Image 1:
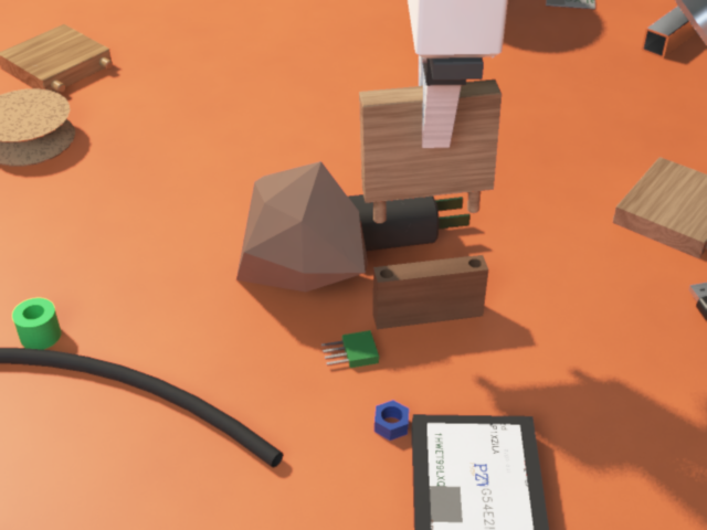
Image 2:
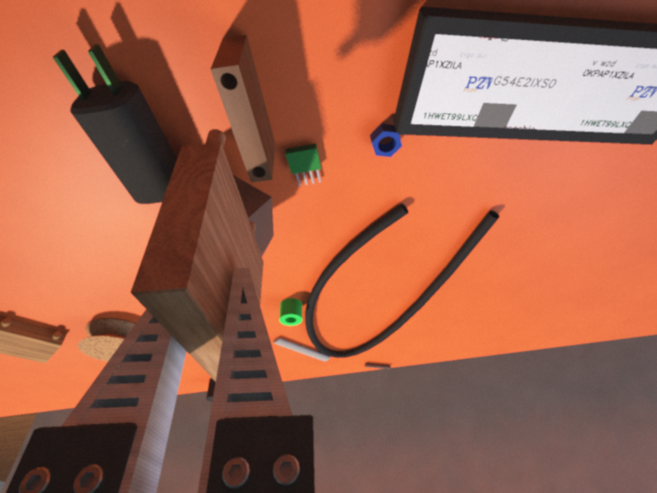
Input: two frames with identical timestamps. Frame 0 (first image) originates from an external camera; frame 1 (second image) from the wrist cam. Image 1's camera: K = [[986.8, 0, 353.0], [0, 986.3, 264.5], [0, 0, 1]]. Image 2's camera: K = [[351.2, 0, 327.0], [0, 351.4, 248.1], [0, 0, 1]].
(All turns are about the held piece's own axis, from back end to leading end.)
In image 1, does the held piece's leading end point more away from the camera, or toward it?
away
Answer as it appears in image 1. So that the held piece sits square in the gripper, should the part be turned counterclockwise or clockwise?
clockwise
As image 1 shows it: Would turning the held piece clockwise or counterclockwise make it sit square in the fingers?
clockwise
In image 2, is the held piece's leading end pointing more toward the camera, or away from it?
away
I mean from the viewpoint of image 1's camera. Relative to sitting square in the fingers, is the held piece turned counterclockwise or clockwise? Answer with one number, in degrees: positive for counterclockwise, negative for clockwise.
6
